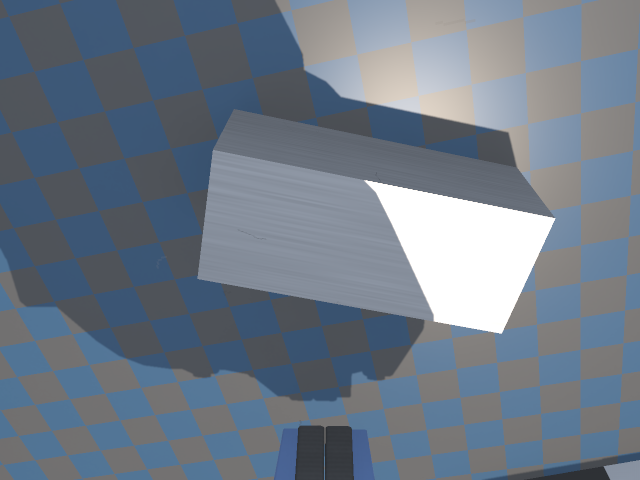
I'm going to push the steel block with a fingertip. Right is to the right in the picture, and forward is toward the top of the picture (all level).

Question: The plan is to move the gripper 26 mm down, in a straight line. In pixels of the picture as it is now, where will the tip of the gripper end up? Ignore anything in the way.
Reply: [325, 373]

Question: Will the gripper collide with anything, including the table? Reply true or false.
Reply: true

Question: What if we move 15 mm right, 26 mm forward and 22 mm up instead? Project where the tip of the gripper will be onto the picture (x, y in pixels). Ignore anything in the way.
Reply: [407, 452]
